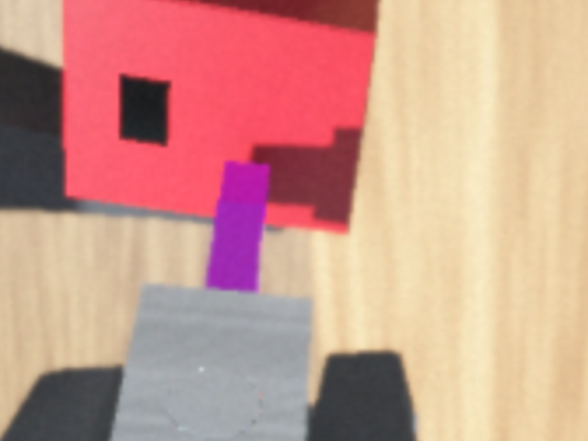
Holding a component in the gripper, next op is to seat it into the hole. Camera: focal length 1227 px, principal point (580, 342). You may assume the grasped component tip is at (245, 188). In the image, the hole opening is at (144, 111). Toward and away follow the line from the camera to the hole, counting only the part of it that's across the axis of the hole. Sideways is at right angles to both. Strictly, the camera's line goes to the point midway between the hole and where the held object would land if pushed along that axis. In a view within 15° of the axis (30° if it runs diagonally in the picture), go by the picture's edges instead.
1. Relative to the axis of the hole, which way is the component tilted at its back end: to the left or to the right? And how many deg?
right, 4.5°
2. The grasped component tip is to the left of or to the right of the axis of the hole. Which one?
right
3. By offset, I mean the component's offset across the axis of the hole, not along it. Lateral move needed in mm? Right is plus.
-11.4 mm
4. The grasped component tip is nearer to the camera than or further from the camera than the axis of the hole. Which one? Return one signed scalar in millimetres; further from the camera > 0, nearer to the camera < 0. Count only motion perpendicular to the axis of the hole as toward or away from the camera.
3.4
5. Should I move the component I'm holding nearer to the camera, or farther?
I should move it nearer.
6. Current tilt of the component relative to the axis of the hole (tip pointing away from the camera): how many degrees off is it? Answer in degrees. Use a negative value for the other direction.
-6.8
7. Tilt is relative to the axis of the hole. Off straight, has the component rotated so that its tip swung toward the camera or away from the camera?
Toward the camera
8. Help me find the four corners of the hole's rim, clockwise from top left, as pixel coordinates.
(118, 72), (170, 81), (168, 147), (118, 139)
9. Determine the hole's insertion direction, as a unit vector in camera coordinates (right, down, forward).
[-0.09, -0.61, 0.79]
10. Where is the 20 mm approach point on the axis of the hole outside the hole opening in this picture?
(100, 217)
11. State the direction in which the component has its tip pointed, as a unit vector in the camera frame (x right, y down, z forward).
[-0.11, -0.71, 0.69]
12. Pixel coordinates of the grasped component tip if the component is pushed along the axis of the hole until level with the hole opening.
(248, 177)
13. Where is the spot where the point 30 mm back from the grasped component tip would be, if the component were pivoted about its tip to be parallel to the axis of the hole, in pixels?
(201, 372)
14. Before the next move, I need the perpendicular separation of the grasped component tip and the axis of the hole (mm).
11.9 mm
